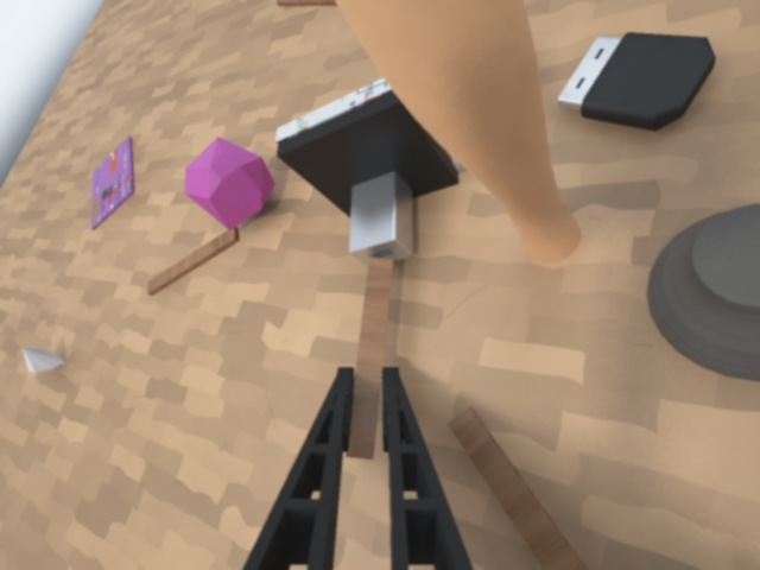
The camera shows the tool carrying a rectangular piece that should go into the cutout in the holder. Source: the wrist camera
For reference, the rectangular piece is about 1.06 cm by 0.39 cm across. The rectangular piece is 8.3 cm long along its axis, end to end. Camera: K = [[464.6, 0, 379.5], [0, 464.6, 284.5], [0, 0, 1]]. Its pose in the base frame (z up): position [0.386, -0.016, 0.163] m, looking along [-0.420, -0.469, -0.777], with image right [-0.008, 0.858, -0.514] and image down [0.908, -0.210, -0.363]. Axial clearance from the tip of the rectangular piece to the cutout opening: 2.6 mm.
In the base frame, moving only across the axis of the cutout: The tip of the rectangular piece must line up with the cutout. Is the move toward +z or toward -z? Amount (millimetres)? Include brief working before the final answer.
Move to the right ≈ -0.1 mm, along [0.01, 0.85, -0.52]
Move away from the viewer ≈ -0.3 mm, along [-0.01, -0.52, -0.85]
z: -0.1 × -0.52 + -0.3 × -0.85 = 0.3 mm
=> +z, 0.3 mm
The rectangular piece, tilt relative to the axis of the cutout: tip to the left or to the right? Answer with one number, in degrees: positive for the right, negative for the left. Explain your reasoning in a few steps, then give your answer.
Tip at x=381, y=260
50 mm back along its center line: x=368, y=371
If it were straight, that would be at x=379, y=370
The difference has a component of 10.3 px to the left
At about 2.48 px/mm, that's 10.3 / 2.48 = 4.2 mm
Its tail end leans asin(4.2 / 50) = 5° that way, so its tip points to the right
=> +5
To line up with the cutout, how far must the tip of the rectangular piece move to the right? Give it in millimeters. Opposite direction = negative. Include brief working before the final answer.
Tip at x=381, y=260, cutout at x=380, y=254
Gap along the axis ≈ 2.6 mm
Pushed straight in, it lands at x=381, y=254
Its miss has a component of 0.3 px to the right
Scale that way ≈ 2.24 px/mm
Offset = 0.3 / 2.24 = 0.1 mm
=> -0.1
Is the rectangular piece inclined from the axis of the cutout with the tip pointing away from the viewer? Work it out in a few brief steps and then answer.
If it were straight, the rectangular piece would be seen about 62° from end-on
It's seen about 65° from end-on
Its tail end leans 65 - 62 = 3° away from the viewer, so its tip points toward the viewer
=> no
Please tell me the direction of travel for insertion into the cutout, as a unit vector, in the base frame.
[-1.00, 0.01, 0.00]
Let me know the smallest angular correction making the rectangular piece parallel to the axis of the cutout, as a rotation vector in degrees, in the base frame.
[0, 0, 5]
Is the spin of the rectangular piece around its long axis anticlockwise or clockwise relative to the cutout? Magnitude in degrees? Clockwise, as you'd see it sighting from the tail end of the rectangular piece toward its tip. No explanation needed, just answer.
clockwise, 31°
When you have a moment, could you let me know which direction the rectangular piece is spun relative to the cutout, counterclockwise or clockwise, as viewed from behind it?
Clockwise
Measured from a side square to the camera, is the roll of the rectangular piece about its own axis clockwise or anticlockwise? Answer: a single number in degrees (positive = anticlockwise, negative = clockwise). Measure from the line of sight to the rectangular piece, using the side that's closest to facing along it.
+3
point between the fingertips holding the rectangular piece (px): x=368, y=374
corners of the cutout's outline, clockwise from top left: x=366, y=255, x=389, y=248, x=395, y=253, x=372, y=260
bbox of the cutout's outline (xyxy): [366, 248, 395, 260]
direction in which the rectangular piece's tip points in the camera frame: [0.10, -0.92, 0.37]
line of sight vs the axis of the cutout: 62°
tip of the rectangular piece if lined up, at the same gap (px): x=380, y=259
